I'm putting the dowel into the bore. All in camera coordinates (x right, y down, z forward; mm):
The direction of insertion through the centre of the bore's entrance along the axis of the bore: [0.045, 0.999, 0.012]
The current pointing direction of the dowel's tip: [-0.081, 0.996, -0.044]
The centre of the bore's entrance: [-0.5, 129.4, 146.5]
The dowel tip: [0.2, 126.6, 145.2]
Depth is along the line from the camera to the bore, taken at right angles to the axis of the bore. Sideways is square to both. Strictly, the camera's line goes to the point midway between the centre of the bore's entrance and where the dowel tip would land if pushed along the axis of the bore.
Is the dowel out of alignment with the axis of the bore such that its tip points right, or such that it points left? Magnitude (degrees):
7° left

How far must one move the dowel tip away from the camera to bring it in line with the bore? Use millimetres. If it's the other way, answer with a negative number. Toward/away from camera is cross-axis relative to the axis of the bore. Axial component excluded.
1.3

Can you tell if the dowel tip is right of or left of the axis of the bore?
right
